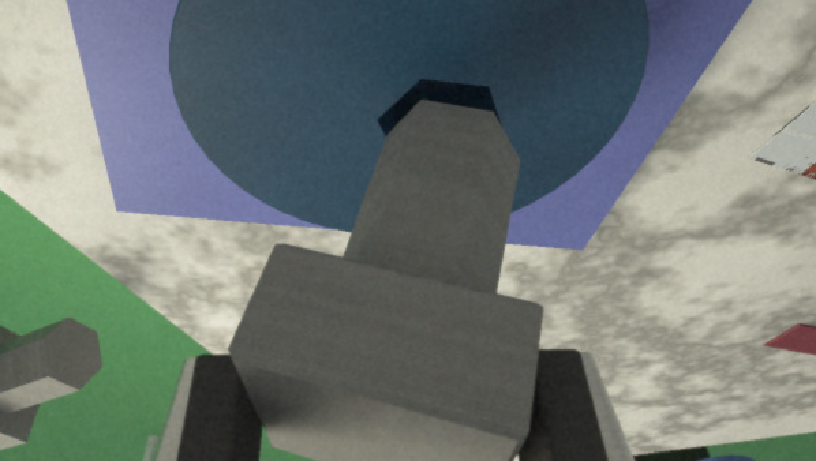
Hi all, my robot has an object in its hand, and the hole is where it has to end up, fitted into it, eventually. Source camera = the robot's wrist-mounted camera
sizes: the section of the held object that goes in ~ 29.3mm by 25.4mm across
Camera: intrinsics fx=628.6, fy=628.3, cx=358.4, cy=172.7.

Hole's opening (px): [441, 126]
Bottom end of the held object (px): [452, 147]
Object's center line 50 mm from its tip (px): [394, 360]
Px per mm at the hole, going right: 4.2
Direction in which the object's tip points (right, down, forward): [0.28, -0.74, 0.61]
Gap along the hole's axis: 13.9 mm
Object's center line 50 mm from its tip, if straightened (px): [482, 364]
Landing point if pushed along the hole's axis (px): [446, 105]
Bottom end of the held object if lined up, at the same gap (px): [446, 168]
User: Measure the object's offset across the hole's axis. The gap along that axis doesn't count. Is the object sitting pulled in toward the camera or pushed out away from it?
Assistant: Pulled in toward the camera, 6.5 mm.
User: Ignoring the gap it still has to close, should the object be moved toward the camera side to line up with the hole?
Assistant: No
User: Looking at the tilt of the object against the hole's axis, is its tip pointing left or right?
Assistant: Right
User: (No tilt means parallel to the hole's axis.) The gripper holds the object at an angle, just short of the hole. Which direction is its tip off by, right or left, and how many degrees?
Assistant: Right, 17 degrees
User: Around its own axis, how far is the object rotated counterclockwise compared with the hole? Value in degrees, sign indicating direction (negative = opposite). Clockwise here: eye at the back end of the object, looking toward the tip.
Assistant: 9
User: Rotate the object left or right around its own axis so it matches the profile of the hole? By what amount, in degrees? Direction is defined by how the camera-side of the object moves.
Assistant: Right, 9°
